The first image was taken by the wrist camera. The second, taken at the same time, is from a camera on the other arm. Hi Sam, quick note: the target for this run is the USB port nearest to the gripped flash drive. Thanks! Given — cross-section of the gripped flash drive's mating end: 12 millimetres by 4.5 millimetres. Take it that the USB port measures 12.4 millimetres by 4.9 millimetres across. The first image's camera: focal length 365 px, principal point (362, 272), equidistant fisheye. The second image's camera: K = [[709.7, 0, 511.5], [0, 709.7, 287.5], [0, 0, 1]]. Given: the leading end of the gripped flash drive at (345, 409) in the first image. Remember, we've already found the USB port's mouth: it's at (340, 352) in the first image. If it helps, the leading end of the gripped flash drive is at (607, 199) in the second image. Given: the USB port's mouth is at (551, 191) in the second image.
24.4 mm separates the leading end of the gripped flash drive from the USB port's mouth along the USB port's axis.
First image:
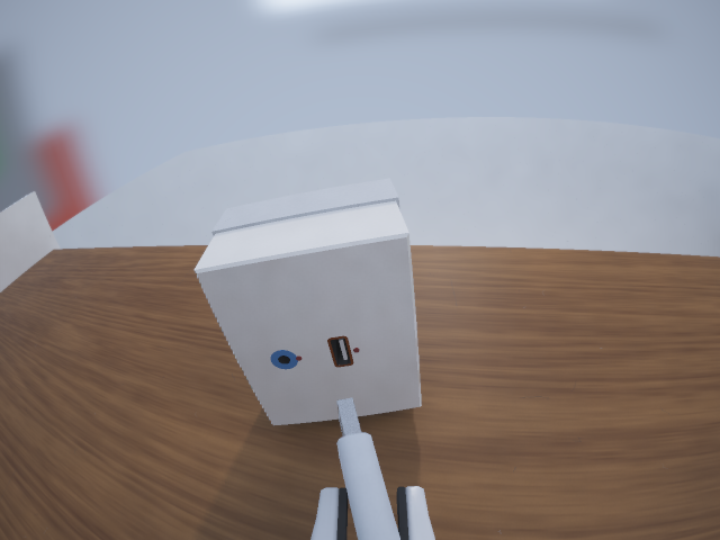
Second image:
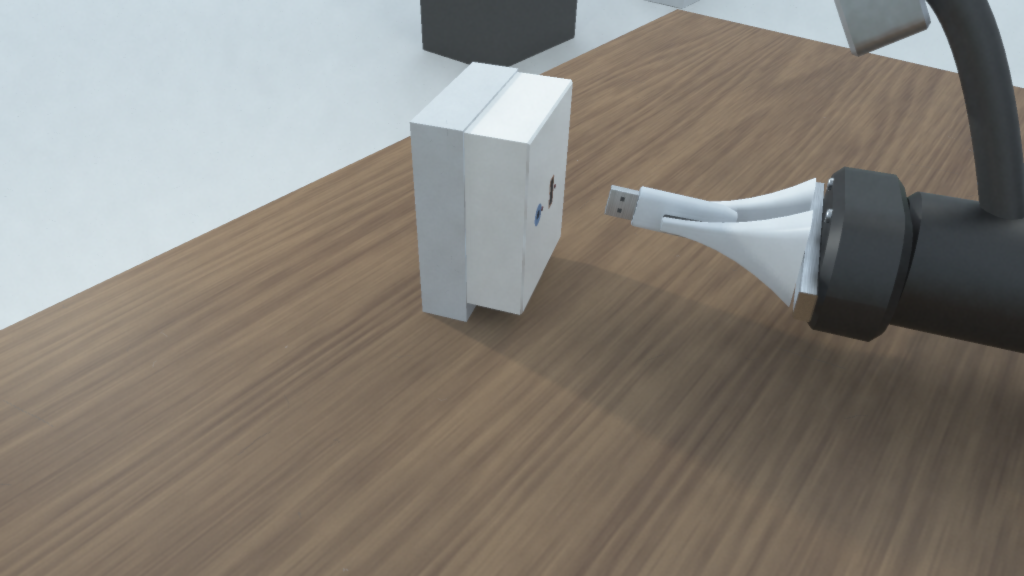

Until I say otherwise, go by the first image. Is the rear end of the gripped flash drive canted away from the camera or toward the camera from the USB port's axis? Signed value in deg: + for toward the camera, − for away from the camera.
-6
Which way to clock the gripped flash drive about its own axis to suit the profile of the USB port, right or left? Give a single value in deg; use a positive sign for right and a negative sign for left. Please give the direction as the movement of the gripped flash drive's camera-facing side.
-7
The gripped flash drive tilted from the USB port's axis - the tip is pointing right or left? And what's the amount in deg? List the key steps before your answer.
Tip at (345, 409)
30 mm back along its center line: (369, 507)
If it were straight, that would be at (351, 506)
The difference has a component of 19.0 px right
At about 4.19 px/mm, that's 19.0 / 4.19 = 4.5 mm
Its rear end leans asin(4.5 / 30) = 9° that way, so its tip points left
Answer: Left, 9 deg
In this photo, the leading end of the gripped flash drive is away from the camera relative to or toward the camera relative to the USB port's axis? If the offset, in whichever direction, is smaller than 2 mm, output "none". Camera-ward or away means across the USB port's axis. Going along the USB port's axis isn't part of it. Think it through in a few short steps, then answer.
The first image: tip at (345, 409), USB port at (340, 352)
The second image: tip at (607, 199), USB port at (551, 191)
Let g be the gap along the axis, d the offset away from the first image's camera, and s the offset to the right in the first image
s ≈ 0.7 mm
In the first image it looks 16.5 mm out along the axis: 0.71 g + 0.71 d = 16.5
In the second image it looks -1.1 mm across the axis (down is positive): 0.93 d - 0.37 s = -1.1
Solving: g = 24.1 mm, d = -0.9 mm
Answer: none
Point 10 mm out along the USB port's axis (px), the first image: (341, 374)
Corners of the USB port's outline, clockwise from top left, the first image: (329, 340), (344, 337), (351, 363), (337, 365)
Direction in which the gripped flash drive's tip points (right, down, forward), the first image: [-0.22, -0.61, 0.76]
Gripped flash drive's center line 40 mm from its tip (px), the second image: (702, 220)
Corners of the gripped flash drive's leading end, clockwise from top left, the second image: (611, 184), (611, 188), (604, 214), (604, 210)
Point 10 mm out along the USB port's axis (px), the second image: (573, 196)
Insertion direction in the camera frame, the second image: [-0.95, -0.21, 0.23]
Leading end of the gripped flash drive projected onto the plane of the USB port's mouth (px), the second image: (551, 189)
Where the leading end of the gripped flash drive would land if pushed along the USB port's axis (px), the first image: (342, 350)
